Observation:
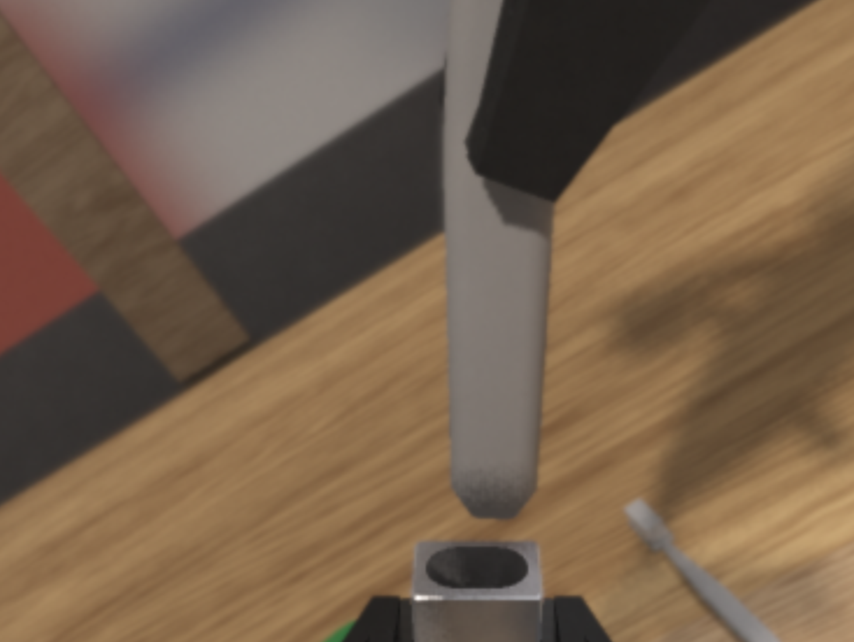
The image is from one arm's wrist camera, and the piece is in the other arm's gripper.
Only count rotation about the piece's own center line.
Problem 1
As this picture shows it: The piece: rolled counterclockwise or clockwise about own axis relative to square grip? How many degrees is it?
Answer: Clockwise, 13°
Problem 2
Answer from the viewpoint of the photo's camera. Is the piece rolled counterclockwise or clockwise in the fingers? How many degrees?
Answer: Clockwise, 13°
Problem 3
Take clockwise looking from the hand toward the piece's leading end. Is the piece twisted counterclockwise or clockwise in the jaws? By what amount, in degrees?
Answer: Clockwise, 13°
